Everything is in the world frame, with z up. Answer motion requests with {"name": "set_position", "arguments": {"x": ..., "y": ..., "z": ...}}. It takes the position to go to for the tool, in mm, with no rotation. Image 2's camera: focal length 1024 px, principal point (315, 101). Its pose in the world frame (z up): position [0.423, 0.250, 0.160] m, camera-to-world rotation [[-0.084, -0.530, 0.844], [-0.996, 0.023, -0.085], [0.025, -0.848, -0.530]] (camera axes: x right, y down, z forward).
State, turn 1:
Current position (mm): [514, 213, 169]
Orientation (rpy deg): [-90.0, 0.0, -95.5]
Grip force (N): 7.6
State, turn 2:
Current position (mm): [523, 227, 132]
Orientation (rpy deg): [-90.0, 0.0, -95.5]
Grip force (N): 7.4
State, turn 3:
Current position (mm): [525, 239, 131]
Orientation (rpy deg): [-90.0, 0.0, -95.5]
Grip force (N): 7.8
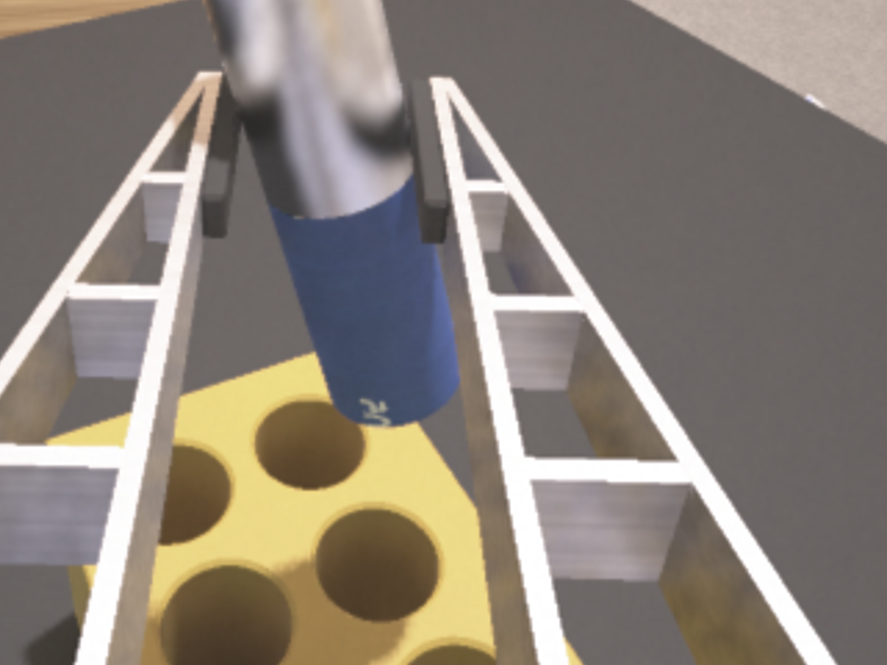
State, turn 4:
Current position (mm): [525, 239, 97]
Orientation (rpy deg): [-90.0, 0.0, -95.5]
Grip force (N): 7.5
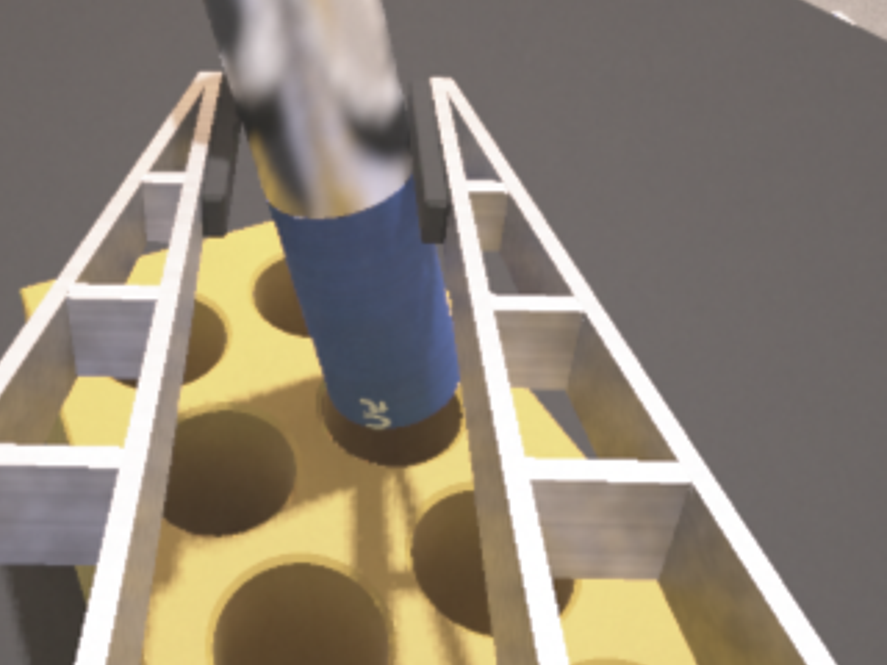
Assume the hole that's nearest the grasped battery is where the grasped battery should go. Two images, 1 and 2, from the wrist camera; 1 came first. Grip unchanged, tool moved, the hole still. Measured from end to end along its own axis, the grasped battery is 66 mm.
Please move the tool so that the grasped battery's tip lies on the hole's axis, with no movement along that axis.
{"name": "set_position", "arguments": {"x": 525, "y": 239, "z": 97}}
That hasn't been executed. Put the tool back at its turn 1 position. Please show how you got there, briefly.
Now at [525, 239, 97]
Move by [-11, -26, 72]
x: 525 - 11 = 514
y: 239 - 26 = 213
z: 97 + 72 = 169
=> {"name": "set_position", "arguments": {"x": 514, "y": 213, "z": 169}}
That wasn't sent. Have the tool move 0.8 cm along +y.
{"name": "set_position", "arguments": {"x": 525, "y": 247, "z": 97}}
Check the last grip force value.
7.5 N
